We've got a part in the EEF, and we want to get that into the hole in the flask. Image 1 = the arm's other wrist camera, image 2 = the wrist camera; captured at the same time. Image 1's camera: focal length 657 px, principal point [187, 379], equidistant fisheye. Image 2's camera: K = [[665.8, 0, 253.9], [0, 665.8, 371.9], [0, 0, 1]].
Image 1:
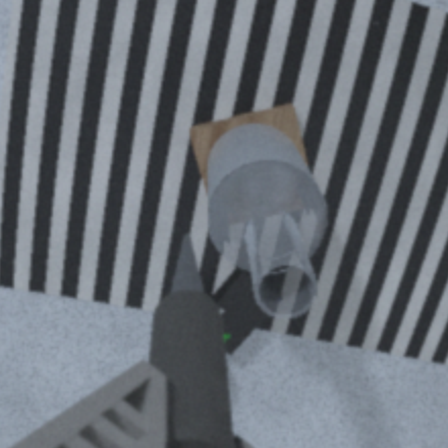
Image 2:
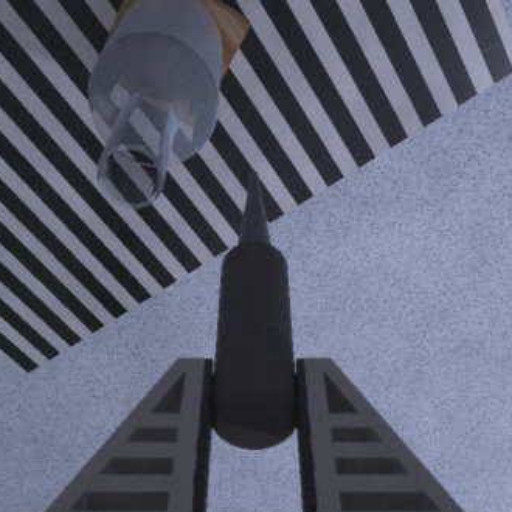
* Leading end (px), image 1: [187, 237]
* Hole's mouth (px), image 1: [286, 290]
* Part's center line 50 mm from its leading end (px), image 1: [187, 323]
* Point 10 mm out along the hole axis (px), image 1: [289, 305]
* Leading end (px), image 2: [254, 174]
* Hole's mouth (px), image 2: [130, 177]
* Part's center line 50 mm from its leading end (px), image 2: [254, 272]
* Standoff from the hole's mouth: 12 mm
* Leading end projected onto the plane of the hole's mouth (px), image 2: [253, 157]
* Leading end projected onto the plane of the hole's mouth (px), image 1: [188, 223]
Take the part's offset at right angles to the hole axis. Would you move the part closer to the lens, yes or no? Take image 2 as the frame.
No
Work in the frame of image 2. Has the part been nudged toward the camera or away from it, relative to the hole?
Toward it
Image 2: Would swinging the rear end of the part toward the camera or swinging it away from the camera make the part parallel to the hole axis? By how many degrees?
Toward, 1°
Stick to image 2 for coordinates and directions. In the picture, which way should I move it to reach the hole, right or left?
left
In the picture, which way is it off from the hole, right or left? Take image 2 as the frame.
right
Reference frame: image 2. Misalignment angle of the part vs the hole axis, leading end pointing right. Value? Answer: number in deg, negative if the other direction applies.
1
